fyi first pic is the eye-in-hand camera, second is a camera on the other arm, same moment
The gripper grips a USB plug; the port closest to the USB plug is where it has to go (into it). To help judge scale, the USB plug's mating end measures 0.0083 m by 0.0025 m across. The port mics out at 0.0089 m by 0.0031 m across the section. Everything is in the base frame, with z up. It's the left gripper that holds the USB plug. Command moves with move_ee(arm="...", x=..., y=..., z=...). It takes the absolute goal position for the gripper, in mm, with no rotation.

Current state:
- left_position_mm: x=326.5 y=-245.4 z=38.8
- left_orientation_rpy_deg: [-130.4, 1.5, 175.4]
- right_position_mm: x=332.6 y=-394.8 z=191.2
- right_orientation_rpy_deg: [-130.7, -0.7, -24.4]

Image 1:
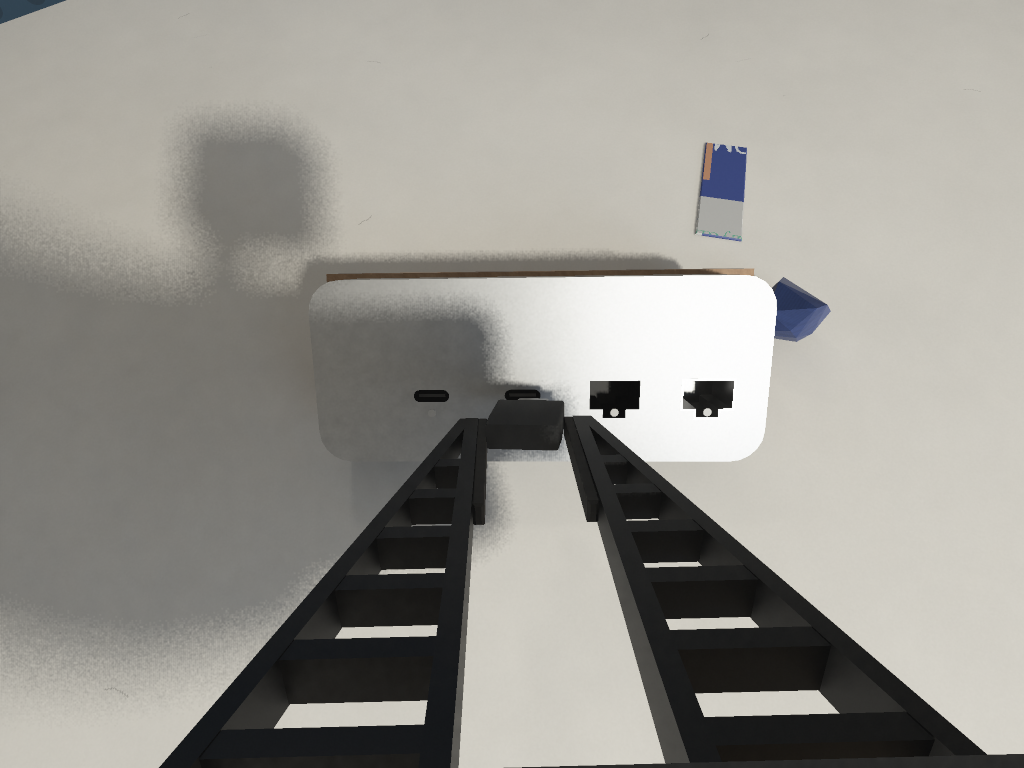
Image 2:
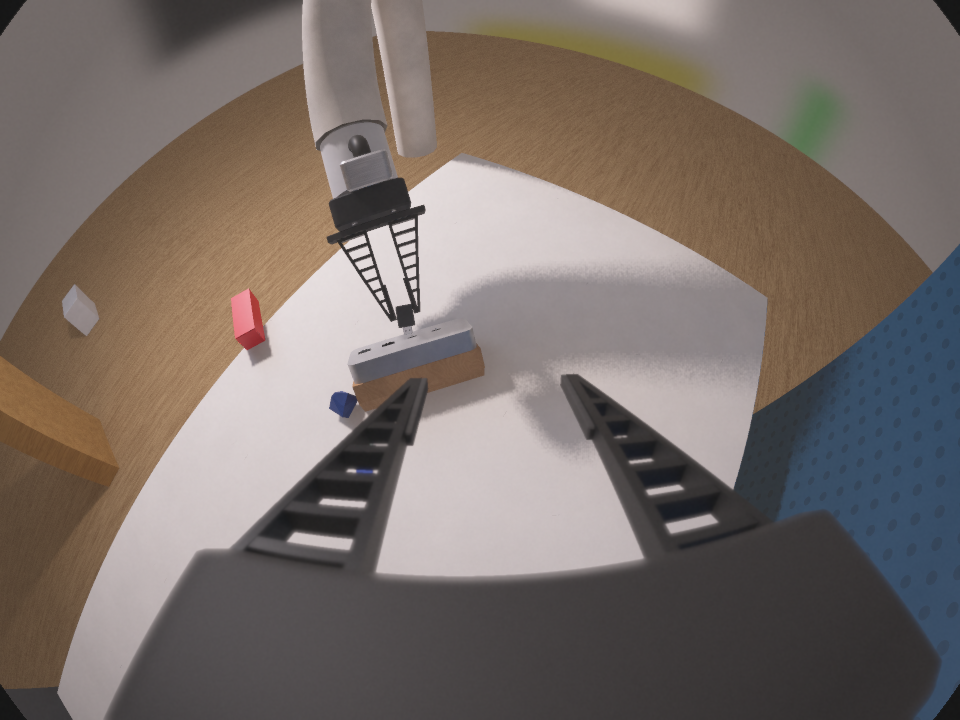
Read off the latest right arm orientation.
[-130.7, -0.7, -24.4]
